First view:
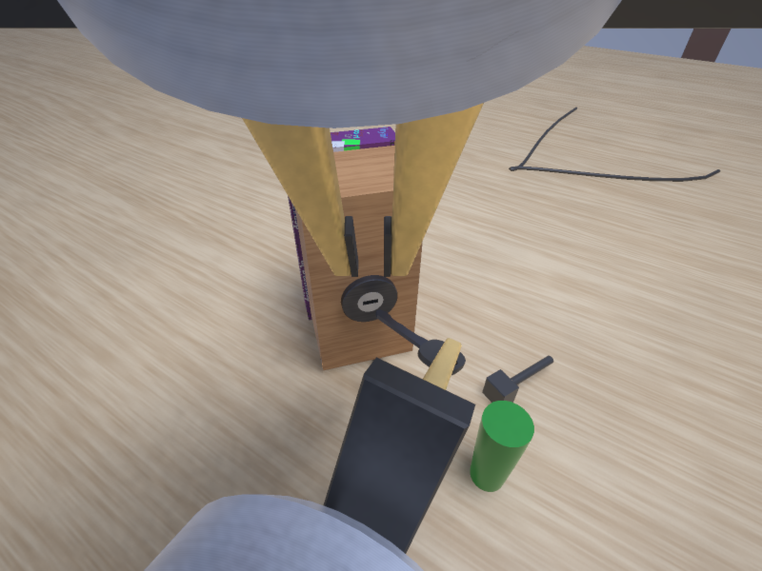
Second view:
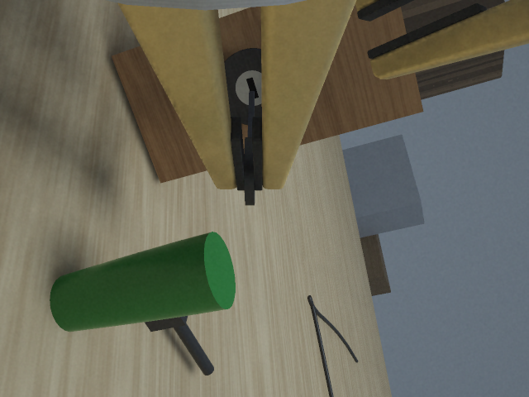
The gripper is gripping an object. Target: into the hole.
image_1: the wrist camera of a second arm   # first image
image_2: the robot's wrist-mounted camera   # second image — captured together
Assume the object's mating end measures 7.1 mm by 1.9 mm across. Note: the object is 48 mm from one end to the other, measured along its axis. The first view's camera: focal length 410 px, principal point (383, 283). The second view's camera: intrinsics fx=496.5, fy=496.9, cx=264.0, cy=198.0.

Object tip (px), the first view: (377, 311)
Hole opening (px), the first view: (370, 302)
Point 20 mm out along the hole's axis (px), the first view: (381, 331)
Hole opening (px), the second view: (252, 88)
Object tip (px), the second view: (252, 94)
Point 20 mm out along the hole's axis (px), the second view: (241, 95)
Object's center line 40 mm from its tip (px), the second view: (249, 174)
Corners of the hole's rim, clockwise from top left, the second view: (246, 79), (252, 77), (258, 97), (252, 99)
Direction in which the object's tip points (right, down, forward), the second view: [0.00, -0.76, 0.65]
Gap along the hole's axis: 0.81 cm
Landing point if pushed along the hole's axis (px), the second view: (255, 91)
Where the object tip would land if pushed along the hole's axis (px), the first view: (373, 300)
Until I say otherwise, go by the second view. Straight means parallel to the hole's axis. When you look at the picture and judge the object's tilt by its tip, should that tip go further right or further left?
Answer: The tip should go further right.
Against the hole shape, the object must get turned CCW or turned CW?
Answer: CCW
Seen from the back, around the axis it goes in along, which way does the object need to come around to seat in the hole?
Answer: Counterclockwise
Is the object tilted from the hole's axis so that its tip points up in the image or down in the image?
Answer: Up
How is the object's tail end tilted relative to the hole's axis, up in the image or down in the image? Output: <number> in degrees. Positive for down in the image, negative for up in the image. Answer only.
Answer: 29
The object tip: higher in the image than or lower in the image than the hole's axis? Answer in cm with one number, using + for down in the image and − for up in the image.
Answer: 0.10
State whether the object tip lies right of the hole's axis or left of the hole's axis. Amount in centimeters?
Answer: Right, 0.13 cm
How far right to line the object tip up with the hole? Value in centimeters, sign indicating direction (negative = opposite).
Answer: -0.13
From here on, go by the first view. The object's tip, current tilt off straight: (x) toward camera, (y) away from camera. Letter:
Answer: x
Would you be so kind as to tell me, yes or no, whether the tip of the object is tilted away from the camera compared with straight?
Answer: No
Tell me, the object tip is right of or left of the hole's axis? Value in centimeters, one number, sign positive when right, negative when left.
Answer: 0.15
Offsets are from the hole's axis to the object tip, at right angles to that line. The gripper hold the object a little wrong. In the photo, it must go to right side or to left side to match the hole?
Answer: Left side
